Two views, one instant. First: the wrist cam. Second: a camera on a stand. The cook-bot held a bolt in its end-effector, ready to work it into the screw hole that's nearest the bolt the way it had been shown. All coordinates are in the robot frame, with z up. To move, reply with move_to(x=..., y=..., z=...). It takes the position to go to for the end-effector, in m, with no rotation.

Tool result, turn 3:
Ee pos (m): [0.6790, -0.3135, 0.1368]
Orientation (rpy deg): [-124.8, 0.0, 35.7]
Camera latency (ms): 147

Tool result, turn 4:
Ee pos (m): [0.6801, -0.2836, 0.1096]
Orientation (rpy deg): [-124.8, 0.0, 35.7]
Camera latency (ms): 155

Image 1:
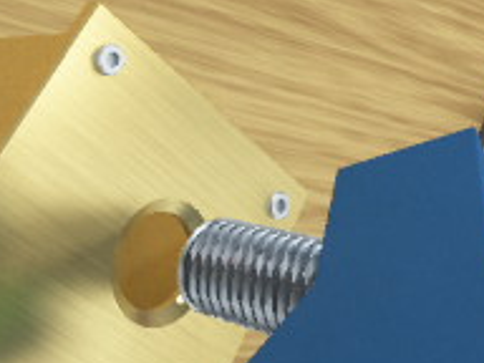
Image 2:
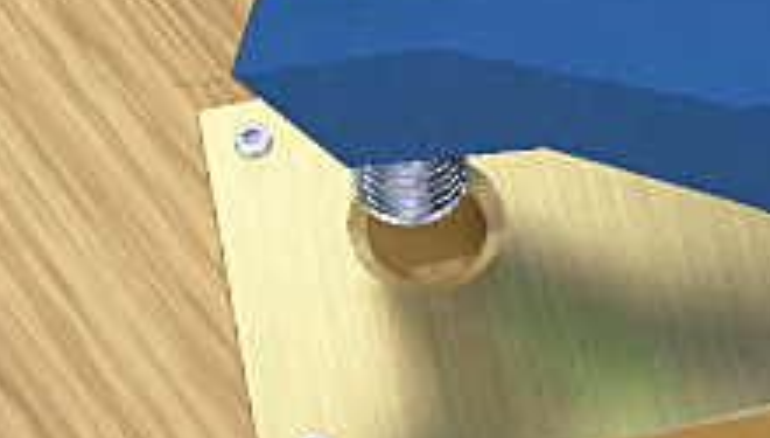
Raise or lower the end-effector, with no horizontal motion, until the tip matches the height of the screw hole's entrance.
move_to(x=0.6801, y=-0.2836, z=0.1014)
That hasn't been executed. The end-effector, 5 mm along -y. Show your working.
Now at [0.6801, -0.2836, 0.1096]
Move by [0.0000, -0.0050, 0.0000]
x: 0.6801 + 0.0000 = 0.6801
y: -0.2836 - 0.0050 = -0.2886
z: 0.1096 + 0.0000 = 0.1096
Final answer: move_to(x=0.6801, y=-0.2886, z=0.1096)
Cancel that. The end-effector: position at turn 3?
[0.6790, -0.3135, 0.1368]
